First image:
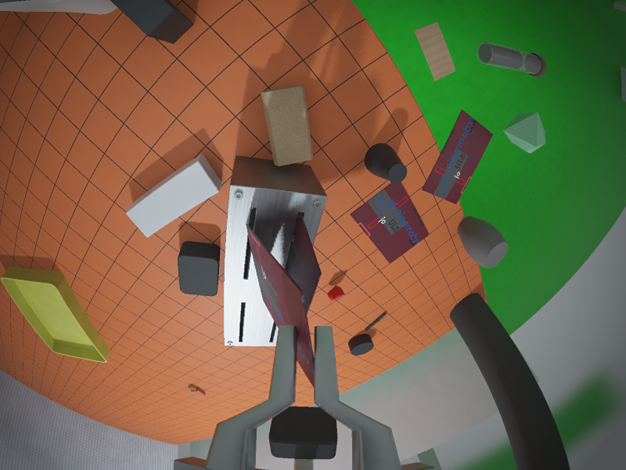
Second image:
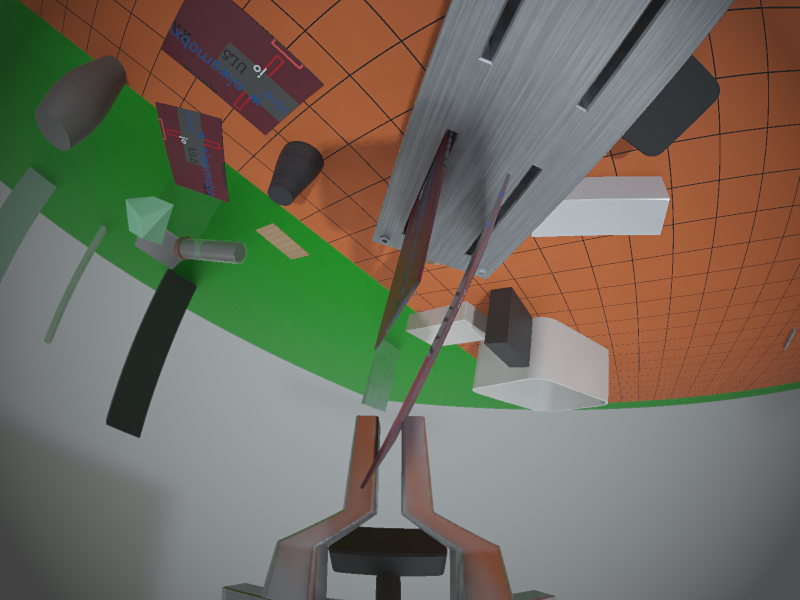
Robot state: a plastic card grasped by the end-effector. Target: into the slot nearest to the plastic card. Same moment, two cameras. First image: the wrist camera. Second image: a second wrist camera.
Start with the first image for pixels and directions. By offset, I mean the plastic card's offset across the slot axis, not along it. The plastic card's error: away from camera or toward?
Away from the camera.
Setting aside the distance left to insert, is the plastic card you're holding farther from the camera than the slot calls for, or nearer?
Farther
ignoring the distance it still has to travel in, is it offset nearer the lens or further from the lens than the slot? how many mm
further from the lens, 8.3 mm
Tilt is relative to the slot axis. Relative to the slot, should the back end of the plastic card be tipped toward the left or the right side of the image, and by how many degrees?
Toward the left side, 12 degrees
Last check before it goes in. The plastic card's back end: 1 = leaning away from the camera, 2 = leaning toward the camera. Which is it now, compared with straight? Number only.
2
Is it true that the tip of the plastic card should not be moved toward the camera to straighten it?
No
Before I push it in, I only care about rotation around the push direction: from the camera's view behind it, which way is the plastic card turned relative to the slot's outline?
Counterclockwise
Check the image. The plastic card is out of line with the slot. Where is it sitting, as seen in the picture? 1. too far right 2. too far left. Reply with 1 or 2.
1
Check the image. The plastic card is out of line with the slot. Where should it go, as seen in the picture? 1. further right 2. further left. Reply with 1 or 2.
2
